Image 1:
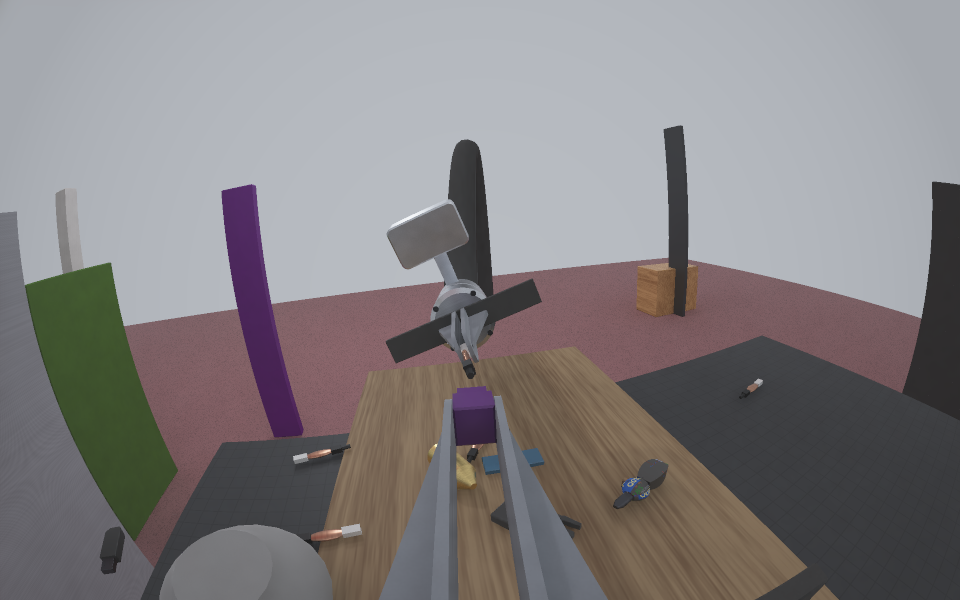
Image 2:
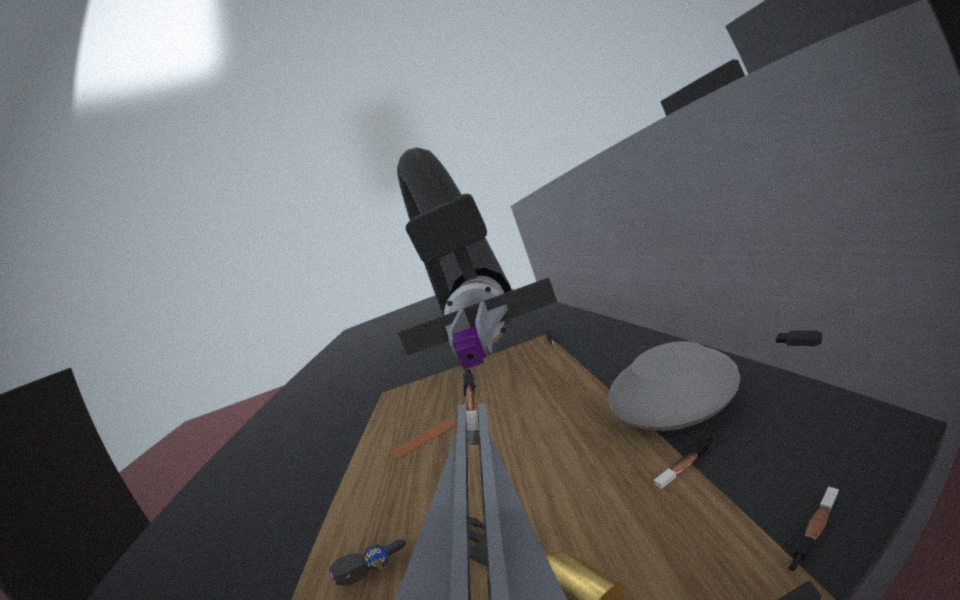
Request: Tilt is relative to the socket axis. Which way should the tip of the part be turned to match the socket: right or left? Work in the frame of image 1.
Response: Left
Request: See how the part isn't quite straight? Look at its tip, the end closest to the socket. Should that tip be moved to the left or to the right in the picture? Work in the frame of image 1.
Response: Left
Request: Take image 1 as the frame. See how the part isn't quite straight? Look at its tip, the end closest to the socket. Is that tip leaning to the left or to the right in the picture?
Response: Right
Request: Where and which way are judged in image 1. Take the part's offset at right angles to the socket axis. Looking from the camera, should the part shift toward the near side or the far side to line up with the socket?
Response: Far side
